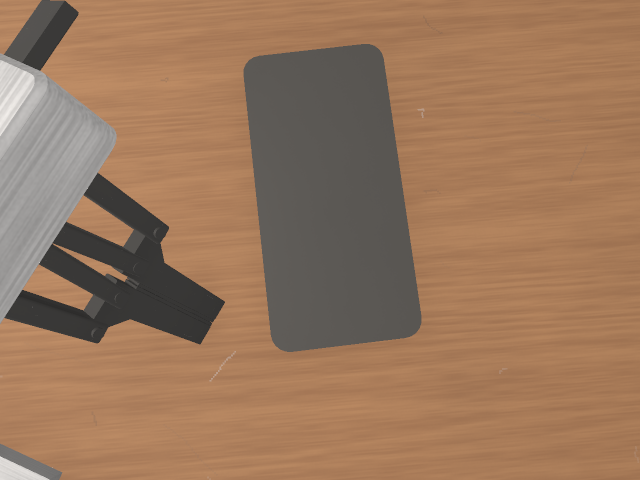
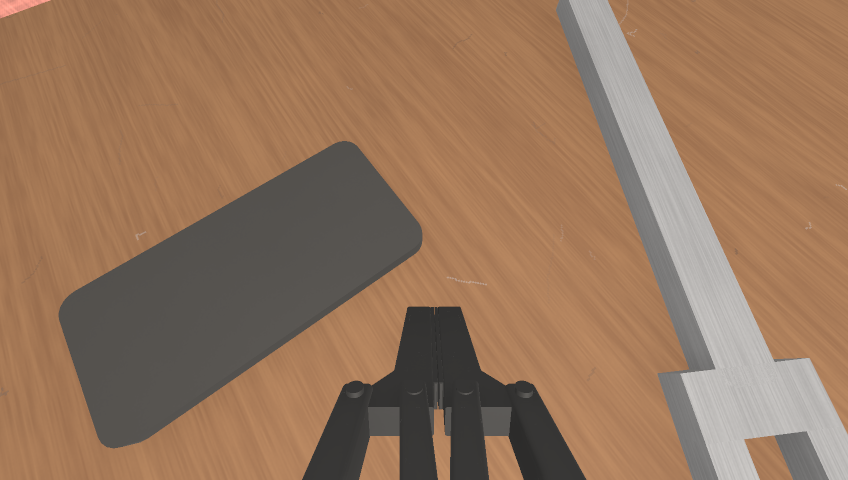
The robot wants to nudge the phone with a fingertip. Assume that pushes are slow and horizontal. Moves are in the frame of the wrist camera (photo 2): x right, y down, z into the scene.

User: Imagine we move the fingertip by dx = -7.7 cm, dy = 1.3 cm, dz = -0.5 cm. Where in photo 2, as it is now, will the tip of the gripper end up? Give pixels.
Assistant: [234, 352]

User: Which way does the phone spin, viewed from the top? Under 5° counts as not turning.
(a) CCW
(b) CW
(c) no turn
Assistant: b
